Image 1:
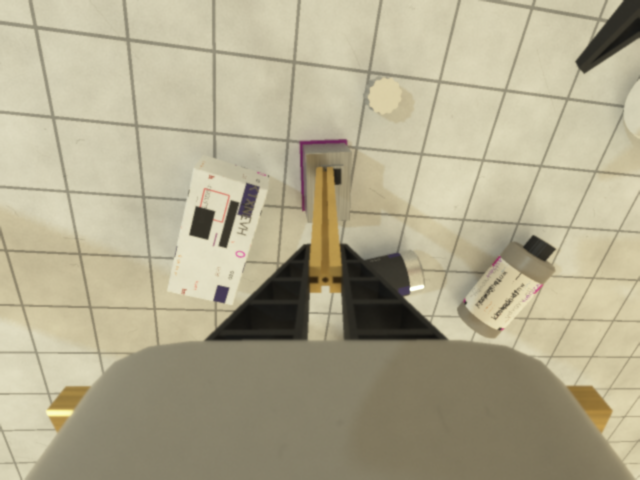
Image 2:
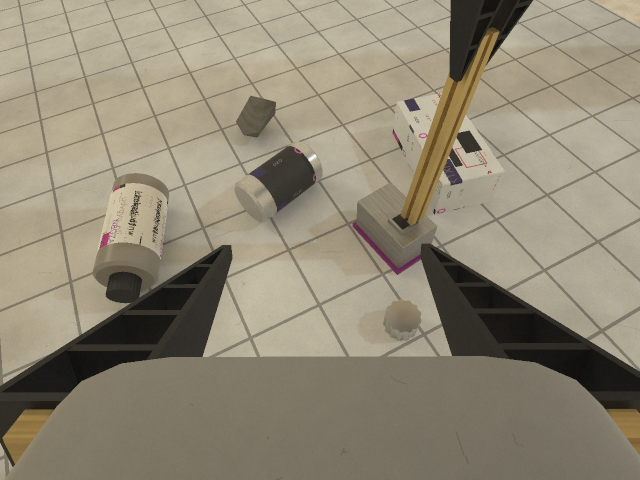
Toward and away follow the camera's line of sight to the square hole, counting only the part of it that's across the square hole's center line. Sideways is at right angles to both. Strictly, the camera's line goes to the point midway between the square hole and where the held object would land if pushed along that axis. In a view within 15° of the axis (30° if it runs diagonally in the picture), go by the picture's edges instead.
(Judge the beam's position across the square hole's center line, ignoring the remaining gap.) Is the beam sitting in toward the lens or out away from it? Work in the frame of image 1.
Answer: in
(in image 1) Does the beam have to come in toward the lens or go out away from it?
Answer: out
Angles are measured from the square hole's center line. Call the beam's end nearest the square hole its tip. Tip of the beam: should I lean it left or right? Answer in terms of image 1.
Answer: Left.
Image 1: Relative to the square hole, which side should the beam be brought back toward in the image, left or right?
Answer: Right
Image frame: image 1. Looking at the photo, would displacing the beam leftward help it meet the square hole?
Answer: No
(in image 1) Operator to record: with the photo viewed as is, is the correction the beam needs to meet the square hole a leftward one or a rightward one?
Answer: Rightward
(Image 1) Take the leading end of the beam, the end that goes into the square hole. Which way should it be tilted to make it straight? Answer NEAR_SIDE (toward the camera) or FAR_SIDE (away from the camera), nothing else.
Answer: NEAR_SIDE
